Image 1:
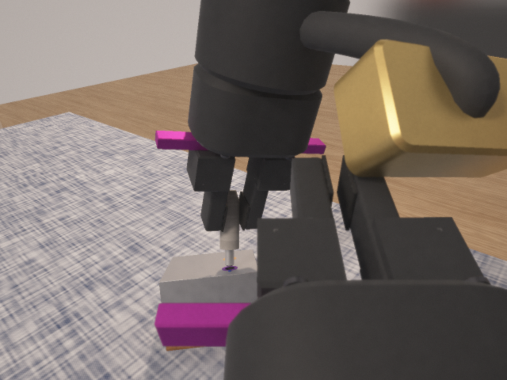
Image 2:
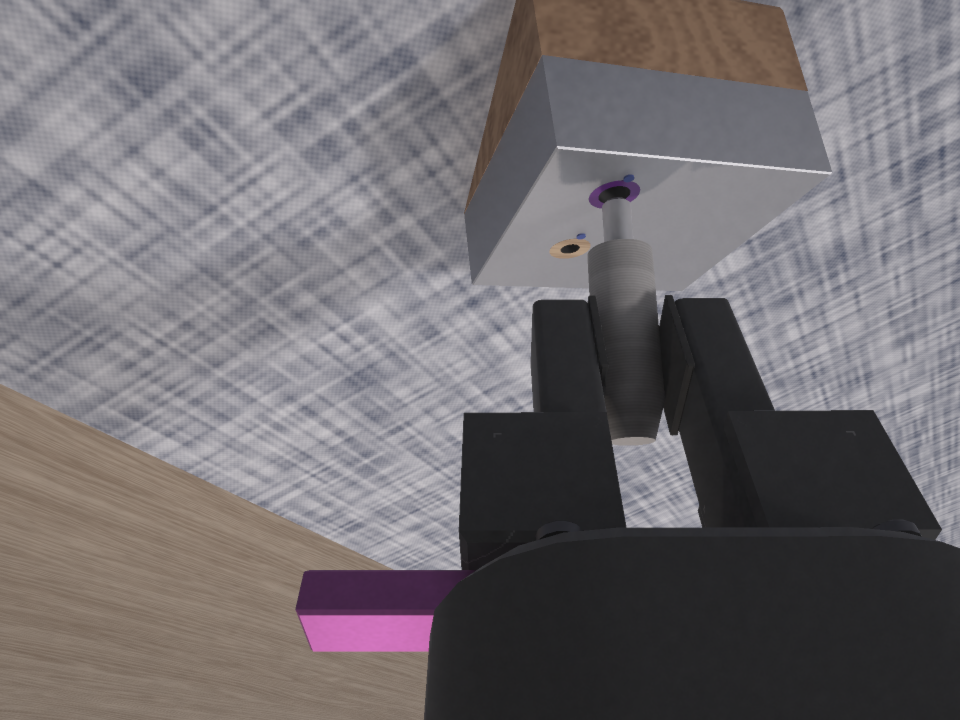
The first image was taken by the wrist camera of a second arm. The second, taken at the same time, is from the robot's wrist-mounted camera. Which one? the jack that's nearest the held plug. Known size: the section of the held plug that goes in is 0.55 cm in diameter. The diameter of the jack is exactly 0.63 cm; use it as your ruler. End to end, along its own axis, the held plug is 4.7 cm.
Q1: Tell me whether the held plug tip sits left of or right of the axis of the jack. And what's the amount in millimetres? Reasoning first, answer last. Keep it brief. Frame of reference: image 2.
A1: Tip at (616, 202), jack at (614, 194)
Gap along the axis ≈ 1.7 mm
Pushed straight in, it lands at (614, 194)
Its miss has a component of 0.4 px right
Scale that way ≈ 5.28 px/mm
Offset = 0.4 / 5.28 = 0.1 mm
Final answer: right, 0.1 mm

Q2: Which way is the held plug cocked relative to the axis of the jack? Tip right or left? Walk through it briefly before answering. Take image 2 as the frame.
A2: Tip at (616, 202)
30 mm back along its center line: (626, 348)
If it were straight, that would be at (643, 347)
The difference has a component of 17.4 px left
At about 5.67 px/mm, that's 17.4 / 5.67 = 3.1 mm
Its tail end leans asin(3.1 / 30) = 6° that way, so its tip points right
Final answer: right
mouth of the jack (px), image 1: (229, 268)
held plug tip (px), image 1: (229, 265)
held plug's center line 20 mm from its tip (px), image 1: (229, 233)
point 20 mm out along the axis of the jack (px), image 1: (226, 236)
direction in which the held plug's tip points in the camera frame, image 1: [-0.01, 1.00, 0.04]
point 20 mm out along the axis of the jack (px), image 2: (631, 288)
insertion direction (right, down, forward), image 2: [-0.10, -0.94, 0.32]
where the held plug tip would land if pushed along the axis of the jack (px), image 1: (229, 268)

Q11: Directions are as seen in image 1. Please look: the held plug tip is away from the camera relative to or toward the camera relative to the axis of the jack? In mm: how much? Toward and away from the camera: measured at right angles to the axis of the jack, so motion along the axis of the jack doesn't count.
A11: 0.0 mm
